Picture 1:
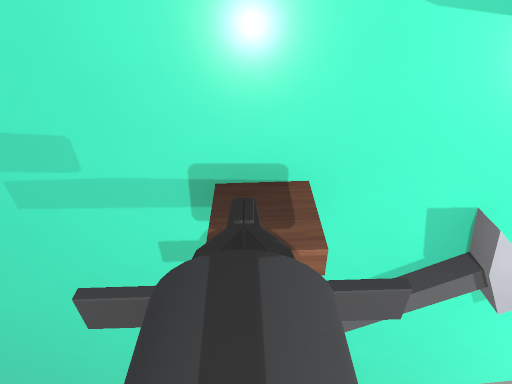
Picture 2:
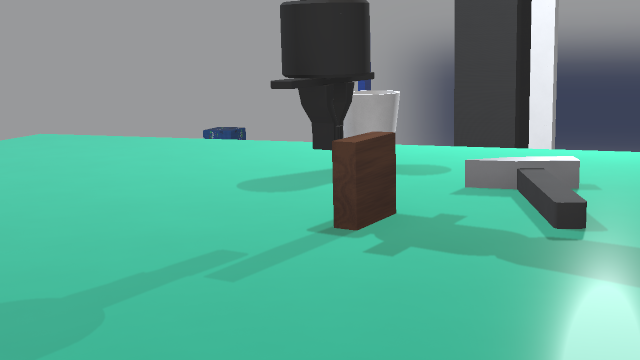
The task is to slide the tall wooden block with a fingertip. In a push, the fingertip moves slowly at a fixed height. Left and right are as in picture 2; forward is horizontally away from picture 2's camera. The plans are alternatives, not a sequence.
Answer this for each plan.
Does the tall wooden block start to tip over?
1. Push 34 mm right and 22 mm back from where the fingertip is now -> Yes
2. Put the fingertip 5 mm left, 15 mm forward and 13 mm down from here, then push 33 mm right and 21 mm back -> Yes
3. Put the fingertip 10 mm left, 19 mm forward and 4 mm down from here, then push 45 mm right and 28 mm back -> Yes
